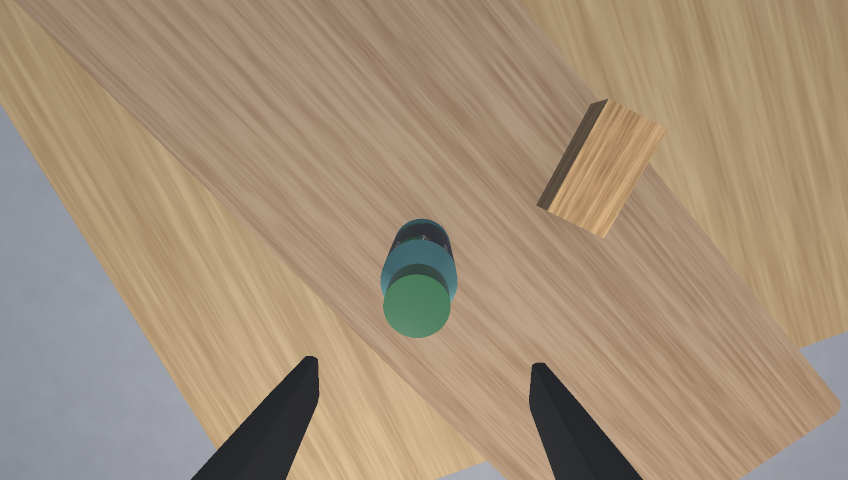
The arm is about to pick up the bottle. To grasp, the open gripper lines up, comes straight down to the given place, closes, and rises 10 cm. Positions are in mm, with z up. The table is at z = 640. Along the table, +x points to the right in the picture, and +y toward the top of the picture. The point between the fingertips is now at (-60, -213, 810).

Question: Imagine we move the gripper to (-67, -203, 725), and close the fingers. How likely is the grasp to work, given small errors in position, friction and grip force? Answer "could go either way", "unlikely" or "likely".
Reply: could go either way
